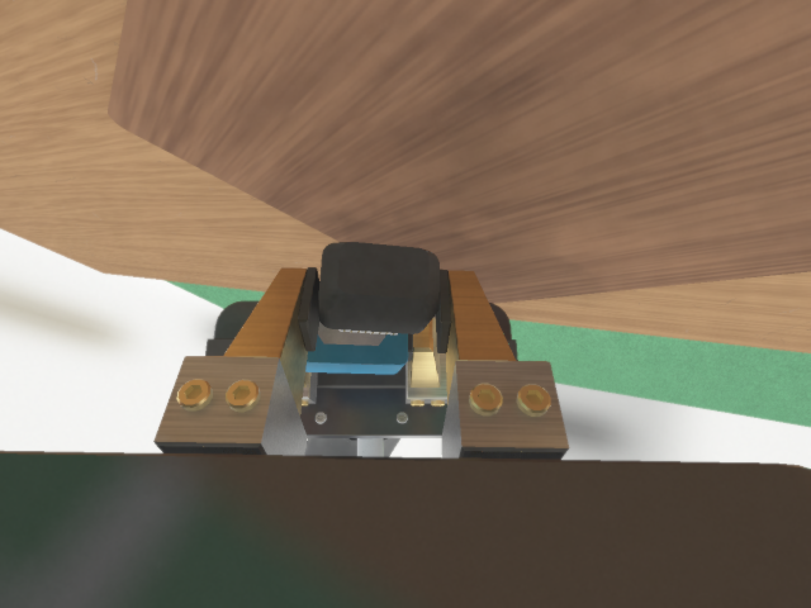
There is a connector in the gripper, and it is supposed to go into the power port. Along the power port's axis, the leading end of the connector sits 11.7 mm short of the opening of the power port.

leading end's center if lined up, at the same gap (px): (354, 313)
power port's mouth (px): (352, 324)
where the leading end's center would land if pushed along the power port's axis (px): (365, 324)
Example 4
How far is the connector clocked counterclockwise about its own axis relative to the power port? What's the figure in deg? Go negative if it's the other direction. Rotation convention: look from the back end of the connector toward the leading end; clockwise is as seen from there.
-1
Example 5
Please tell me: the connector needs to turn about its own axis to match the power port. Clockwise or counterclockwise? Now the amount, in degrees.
counterclockwise, 1°
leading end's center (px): (369, 313)
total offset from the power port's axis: 4.2 mm
